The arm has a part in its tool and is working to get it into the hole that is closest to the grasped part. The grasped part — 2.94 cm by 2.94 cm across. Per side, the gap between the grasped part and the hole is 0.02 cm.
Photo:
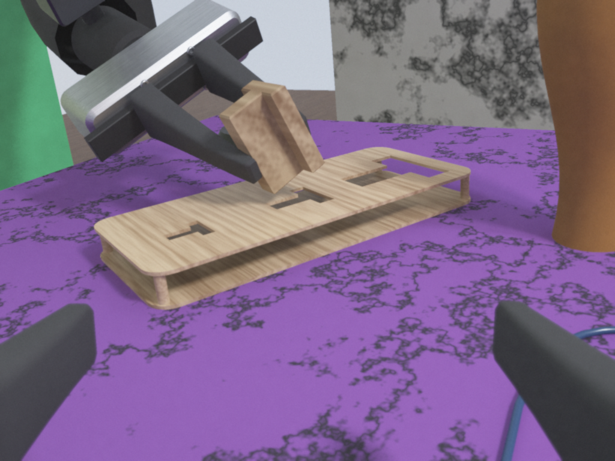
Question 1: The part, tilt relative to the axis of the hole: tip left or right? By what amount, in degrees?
right, 21°
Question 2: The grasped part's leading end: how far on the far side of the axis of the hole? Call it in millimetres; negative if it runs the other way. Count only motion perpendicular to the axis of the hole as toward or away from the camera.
3.6
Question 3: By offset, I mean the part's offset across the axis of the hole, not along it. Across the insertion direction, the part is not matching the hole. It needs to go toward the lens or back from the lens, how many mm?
Toward the lens, 3.6 mm.
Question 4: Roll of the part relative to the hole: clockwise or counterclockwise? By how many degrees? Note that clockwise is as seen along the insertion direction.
0°
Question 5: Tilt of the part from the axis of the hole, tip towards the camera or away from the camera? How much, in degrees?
away, 14°
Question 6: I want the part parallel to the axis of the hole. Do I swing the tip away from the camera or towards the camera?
towards
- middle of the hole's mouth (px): (295, 199)
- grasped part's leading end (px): (289, 175)
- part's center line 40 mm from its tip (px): (253, 112)
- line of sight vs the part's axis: 62°
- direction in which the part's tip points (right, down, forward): [0.42, 0.72, 0.55]
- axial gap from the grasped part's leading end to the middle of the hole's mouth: 12.2 mm
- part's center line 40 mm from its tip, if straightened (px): (281, 99)
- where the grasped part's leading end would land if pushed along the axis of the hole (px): (291, 197)
